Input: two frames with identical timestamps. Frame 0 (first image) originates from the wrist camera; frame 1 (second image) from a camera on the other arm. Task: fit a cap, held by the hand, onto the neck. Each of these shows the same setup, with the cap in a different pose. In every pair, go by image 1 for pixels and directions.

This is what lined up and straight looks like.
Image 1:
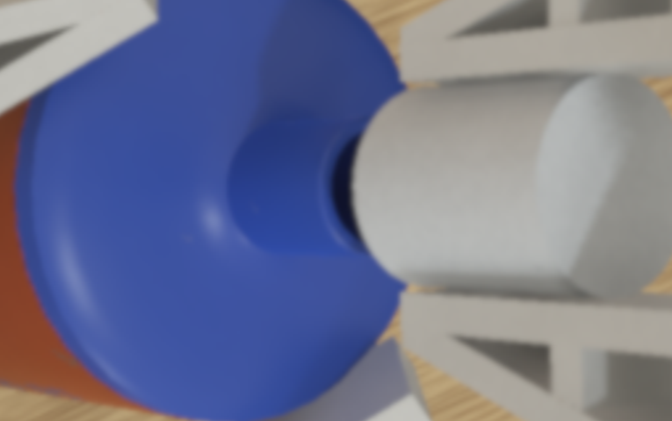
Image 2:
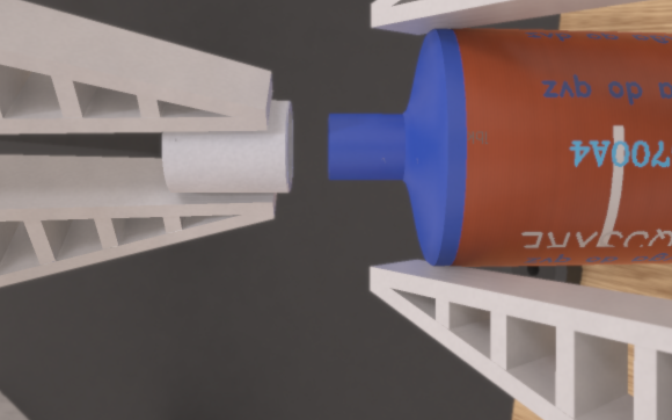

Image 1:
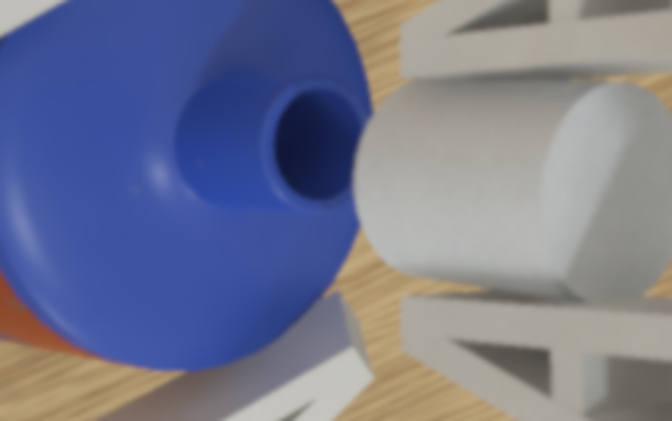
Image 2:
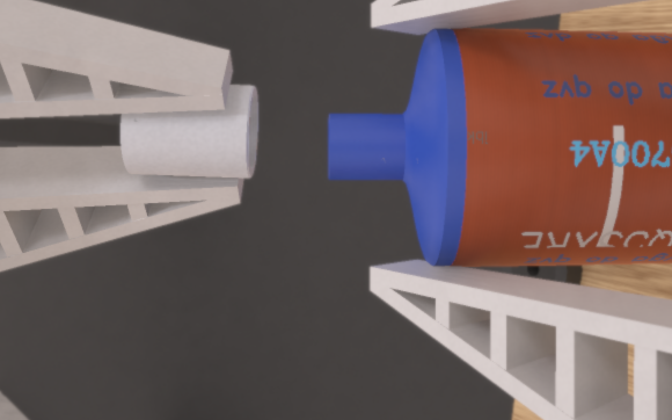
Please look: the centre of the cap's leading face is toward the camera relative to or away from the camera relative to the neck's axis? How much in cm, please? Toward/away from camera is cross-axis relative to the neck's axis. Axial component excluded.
Away, 0.11 cm
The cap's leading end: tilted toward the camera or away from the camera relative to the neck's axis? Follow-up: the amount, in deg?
Toward, 1 deg
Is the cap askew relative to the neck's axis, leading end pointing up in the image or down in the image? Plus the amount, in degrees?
Up, 2 deg
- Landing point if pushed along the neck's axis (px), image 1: (328, 172)
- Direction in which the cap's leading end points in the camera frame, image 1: [-0.72, -0.05, 0.69]

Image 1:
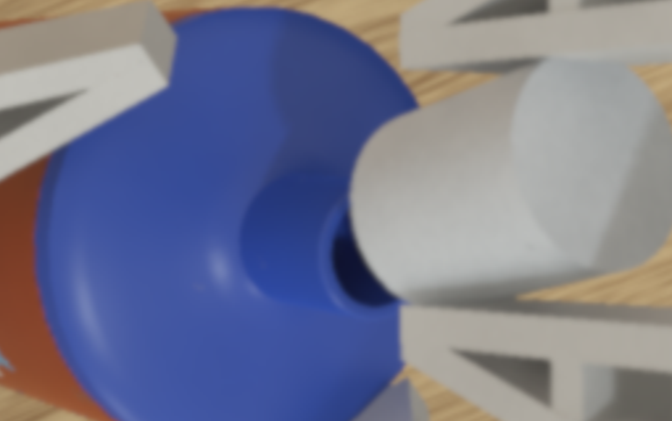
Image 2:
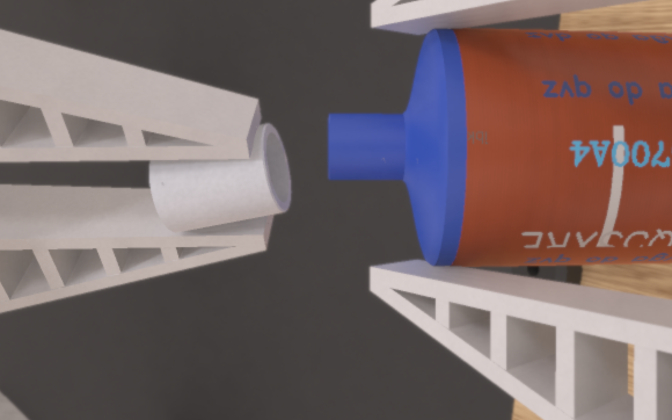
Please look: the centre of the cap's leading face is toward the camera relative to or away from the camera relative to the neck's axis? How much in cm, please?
Toward, 0.17 cm
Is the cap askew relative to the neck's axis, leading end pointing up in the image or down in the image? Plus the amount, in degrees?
Down, 14 deg
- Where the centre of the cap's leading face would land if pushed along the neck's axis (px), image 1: (369, 204)
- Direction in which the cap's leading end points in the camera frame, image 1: [-0.64, 0.22, 0.73]
